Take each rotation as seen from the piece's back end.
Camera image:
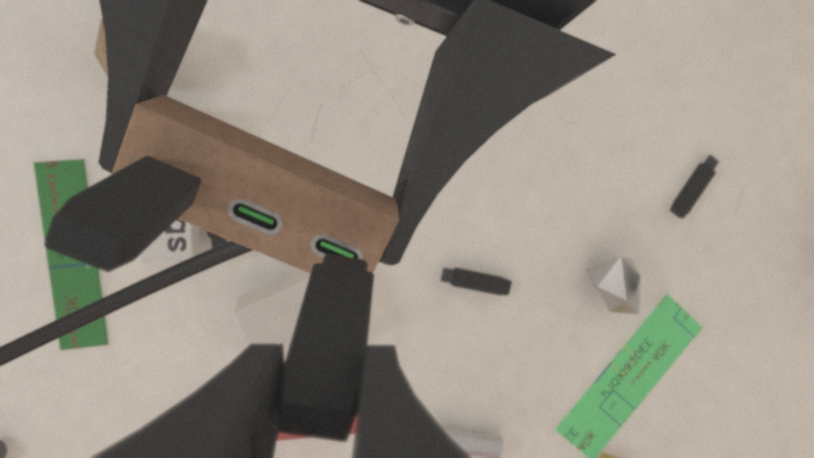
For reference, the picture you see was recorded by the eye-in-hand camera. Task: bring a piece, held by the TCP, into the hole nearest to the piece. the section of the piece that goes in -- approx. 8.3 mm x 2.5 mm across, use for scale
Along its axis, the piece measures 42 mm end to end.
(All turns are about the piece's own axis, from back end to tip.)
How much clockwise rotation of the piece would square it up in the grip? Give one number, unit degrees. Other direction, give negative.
-10
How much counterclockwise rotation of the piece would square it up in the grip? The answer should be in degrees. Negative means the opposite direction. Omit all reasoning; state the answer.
+10
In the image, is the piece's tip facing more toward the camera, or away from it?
Away
